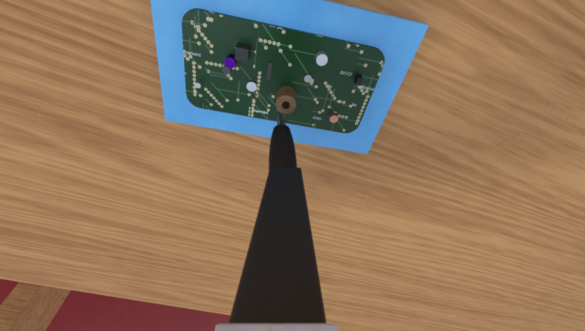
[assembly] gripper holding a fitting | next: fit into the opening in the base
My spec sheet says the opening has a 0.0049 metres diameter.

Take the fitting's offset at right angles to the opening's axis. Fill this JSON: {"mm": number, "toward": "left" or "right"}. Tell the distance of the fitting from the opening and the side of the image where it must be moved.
{"mm": 2.4, "toward": "right"}
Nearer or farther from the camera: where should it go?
nearer
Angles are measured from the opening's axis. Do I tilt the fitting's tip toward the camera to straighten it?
No.
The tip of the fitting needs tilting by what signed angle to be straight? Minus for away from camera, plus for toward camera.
-8.2°
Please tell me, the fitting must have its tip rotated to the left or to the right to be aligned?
To the right.
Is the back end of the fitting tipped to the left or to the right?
right
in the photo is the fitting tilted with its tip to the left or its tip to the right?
left
